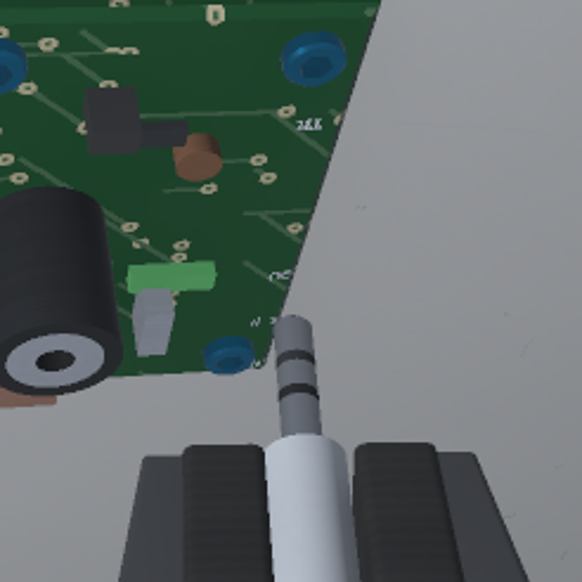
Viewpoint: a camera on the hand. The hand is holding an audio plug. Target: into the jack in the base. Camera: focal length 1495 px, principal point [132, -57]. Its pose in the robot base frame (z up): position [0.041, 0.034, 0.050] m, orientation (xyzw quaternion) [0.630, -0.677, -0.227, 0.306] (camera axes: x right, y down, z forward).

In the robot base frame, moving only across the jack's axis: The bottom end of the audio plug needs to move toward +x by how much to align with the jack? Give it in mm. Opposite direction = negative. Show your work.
Move to the right ≈ -21.9 mm, along [0.09, -1.00, 0.00]
Move away from the viewer ≈ 0.1 mm, along [-1.00, -0.09, 0.00]
x: -21.9 × 0.09 + 0.1 × -1.0 = -2.1 mm
Final answer: -2.1

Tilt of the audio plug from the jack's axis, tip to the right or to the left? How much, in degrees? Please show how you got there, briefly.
Tip at [292, 323]
20 mm back along its center line: [309, 524]
If it were straight, that would be at [341, 536]
The difference has a component of 31.6 px to the left
At about 12.28 px/mm, that's 31.6 / 12.28 = 2.6 mm
Its back end leans asin(2.6 / 20) = 7° that way, so its tip points to the right
Final answer: right, 7°

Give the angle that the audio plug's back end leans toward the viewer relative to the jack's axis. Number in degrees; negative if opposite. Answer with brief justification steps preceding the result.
If it were straight, the audio plug would be seen about 60° from end-on
It's seen about 52° from end-on
Its back end leans 60 - 52 = 8° toward the viewer, so its tip points away from the viewer
Final answer: 8

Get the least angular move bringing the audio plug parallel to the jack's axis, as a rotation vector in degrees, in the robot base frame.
[8, -7, 0]

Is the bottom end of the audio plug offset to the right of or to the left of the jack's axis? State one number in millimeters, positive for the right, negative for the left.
21.9

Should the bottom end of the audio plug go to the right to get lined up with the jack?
no

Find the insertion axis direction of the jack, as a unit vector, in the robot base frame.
[0.00, 0.00, -1.00]

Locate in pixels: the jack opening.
[55, 360]

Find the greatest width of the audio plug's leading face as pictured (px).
27 px

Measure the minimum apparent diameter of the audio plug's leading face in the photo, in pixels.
17 px

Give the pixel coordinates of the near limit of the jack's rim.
[52, 350]

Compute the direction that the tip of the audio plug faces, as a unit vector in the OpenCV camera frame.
[0.02, -0.61, 0.79]

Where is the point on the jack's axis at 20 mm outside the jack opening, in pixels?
[77, 578]

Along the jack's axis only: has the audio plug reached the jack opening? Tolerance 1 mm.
yes

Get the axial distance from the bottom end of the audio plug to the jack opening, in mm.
0.4 mm

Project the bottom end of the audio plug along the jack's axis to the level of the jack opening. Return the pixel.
[291, 319]
